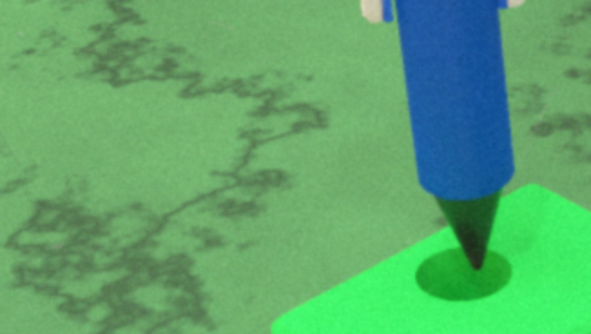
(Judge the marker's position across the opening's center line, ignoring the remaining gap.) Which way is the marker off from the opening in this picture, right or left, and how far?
Right, 3 mm
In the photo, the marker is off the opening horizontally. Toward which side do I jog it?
The left side
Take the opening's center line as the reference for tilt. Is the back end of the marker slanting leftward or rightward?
It slants leftward.
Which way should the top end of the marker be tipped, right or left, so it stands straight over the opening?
It should be tipped right.
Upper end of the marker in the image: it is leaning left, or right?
left
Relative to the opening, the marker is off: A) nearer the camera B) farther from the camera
B
